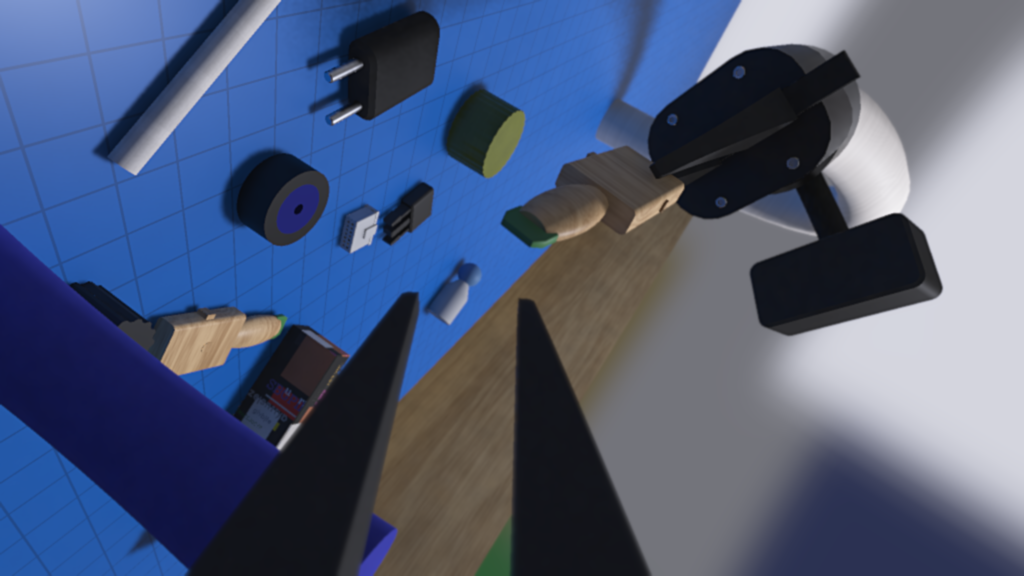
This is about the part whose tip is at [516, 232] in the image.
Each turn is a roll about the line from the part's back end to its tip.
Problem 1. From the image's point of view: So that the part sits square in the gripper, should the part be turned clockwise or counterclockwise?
clockwise
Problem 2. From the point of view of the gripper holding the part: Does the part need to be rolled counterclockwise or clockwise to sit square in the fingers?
counterclockwise
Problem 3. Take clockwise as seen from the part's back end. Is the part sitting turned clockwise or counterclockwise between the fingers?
clockwise
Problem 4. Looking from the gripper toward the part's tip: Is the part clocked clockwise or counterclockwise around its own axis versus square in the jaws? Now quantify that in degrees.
27° clockwise
